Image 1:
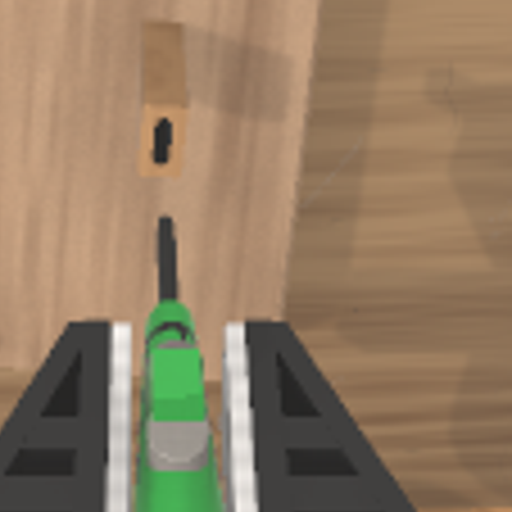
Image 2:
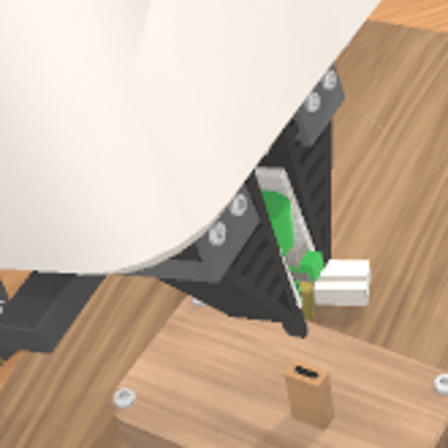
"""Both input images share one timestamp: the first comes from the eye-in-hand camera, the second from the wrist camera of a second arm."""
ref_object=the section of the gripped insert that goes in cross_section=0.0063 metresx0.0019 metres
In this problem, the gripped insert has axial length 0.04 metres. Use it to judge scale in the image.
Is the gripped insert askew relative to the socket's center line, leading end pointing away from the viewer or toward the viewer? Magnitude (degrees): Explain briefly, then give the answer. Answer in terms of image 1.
Leading end at (165, 232)
20 mm back along its center line: (173, 409)
If it were straight, that would be at (169, 391)
The difference has a component of 19.0 px away from the viewer
At about 8.74 px/mm, that's 19.0 / 8.74 = 2.2 mm
Its rear end leans asin(2.2 / 20) = 6° that way, so its leading end points toward the viewer
Final answer: 6° toward

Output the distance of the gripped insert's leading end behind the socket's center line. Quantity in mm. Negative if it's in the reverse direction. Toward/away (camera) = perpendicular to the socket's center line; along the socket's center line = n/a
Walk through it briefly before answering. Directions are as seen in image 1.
Image 1: leading end at (165, 232), socket at (162, 142)
Image 2: leading end at (297, 334), socket at (306, 372)
Let g be the gap along the axis, d the offset away from image 1's camera, and s the offset to the right in image 1
s ≈ 0.1 mm
In image 1 it looks 9.0 mm out along the axis: 0.61 g + 0.79 d = 9.0
In image 2 it looks -0.6 mm across the axis (right is positive): -0.86 d - 0.5 s = -0.6
Solving: g = 13.9 mm, d = 0.6 mm
Final answer: +0.6
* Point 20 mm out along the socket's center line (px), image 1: (165, 271)
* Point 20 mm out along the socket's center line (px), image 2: (297, 317)
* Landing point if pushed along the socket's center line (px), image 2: (303, 372)
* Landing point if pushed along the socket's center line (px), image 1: (163, 146)

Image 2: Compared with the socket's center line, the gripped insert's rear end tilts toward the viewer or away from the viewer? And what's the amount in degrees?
Can't tell exactly from this view: somewhere between 17° toward and 13° away. I'd look again from closer, or from another side.
